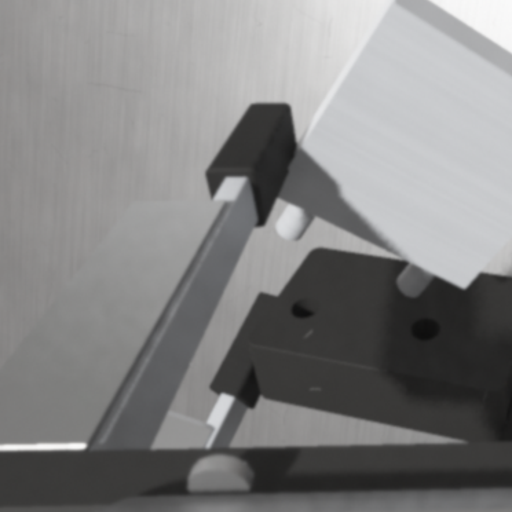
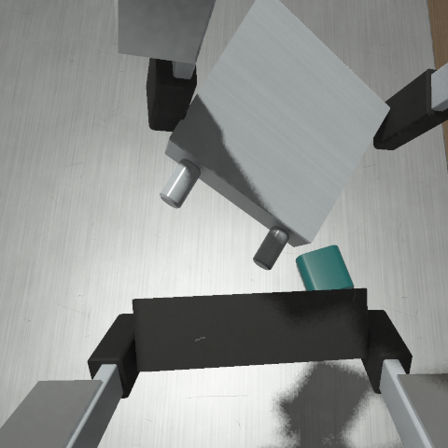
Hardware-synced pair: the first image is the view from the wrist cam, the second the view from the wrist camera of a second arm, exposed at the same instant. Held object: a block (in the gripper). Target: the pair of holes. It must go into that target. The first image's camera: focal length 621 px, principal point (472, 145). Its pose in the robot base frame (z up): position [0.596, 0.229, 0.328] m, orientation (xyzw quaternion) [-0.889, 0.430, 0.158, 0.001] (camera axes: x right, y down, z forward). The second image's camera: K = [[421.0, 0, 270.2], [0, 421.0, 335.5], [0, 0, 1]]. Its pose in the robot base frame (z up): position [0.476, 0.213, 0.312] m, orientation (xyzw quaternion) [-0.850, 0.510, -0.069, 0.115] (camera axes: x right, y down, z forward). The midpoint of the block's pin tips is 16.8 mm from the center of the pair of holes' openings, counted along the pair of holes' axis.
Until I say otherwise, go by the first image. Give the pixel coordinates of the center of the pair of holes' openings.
(364, 318)

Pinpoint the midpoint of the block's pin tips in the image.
(349, 260)

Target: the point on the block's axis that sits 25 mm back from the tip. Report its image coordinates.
(406, 186)

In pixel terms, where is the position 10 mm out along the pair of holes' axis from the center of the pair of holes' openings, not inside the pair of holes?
(360, 286)

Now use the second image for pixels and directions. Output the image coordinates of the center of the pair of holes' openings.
(228, 295)

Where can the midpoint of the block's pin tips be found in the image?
(216, 235)

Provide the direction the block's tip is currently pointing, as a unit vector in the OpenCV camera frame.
[-0.50, 0.86, -0.08]

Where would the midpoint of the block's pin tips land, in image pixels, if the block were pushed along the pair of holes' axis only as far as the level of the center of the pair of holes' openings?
(220, 295)

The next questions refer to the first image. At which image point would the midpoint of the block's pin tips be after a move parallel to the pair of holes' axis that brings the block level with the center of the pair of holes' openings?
(356, 314)

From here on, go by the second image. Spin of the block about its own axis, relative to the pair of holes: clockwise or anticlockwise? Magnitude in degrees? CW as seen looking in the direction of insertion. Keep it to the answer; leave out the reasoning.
Anticlockwise, 14°

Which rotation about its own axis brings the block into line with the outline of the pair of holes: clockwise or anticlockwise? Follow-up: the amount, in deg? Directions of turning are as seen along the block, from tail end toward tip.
Clockwise, 14°

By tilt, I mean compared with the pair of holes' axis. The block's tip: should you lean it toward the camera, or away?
away

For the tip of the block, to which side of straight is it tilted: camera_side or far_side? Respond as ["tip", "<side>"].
["tip", "camera_side"]

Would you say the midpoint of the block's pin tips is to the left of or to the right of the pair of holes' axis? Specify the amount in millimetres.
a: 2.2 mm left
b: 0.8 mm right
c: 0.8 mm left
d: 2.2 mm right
a

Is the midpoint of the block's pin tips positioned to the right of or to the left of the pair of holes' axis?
Left

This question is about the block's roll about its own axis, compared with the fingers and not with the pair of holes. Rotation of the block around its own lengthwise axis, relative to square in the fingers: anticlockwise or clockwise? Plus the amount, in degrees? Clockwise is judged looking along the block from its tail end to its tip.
Clockwise, 1°

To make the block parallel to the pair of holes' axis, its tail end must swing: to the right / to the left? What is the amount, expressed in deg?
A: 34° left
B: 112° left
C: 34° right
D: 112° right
A

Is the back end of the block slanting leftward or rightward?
It slants rightward.

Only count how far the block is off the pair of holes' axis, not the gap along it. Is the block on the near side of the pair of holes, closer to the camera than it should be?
No

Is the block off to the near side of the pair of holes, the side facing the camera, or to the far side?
far
